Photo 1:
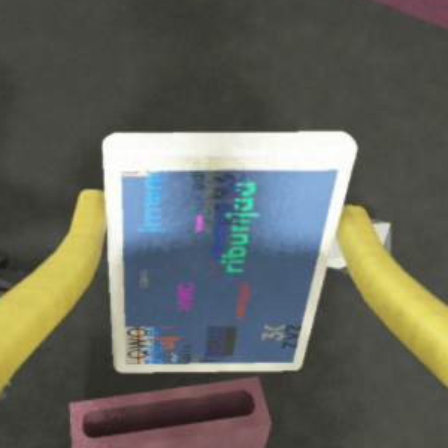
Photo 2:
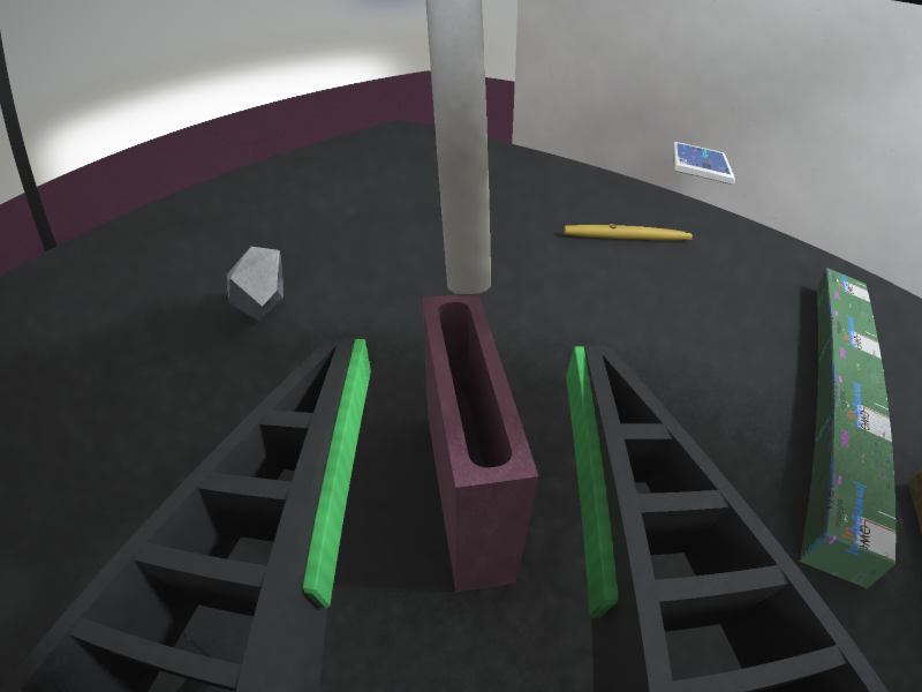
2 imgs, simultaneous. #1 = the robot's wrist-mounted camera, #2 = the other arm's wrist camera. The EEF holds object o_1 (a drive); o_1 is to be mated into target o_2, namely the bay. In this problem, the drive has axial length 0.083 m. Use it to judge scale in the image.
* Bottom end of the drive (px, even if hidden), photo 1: (207, 361)
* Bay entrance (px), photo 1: (169, 413)
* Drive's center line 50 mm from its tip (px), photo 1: (219, 245)
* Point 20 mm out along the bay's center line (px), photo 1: (172, 382)
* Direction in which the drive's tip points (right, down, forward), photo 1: [-0.01, 0.80, 0.60]
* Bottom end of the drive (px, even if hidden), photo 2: (465, 226)
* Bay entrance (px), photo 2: (469, 370)
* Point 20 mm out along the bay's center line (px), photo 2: (470, 293)
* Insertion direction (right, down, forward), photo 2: [-0.01, 0.78, 0.62]
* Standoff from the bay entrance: 30.0 mm
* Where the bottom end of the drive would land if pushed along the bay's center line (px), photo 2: (464, 342)
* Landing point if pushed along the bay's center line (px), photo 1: (200, 410)
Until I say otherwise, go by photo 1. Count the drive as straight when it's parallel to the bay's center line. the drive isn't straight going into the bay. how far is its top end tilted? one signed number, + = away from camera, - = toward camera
+3°
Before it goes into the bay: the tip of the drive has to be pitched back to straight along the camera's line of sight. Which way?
Away from the lens
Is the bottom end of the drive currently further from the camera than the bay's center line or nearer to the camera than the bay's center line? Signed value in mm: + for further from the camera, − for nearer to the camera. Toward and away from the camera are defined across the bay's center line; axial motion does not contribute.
2.5
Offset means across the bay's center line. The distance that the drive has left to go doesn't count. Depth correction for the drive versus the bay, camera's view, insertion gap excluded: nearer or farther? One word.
nearer
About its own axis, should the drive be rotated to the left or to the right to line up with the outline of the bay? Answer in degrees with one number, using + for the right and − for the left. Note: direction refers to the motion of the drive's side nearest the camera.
8
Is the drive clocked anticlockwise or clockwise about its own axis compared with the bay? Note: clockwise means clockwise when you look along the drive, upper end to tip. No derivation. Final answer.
Clockwise
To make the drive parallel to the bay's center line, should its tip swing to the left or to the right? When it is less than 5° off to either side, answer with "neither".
neither
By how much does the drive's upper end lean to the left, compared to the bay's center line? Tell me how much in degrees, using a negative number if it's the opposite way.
1
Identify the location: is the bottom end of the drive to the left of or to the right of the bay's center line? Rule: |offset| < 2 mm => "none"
Right
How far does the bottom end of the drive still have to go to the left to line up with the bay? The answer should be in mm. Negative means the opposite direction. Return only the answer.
9.4
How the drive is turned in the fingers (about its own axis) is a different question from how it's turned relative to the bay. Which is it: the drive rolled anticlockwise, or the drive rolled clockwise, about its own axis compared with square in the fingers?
Anticlockwise
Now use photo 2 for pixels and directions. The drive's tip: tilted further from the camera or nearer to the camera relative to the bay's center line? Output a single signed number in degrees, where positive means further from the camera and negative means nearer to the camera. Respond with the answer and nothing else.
1
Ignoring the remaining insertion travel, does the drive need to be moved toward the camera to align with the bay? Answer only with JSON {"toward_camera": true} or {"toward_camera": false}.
{"toward_camera": true}
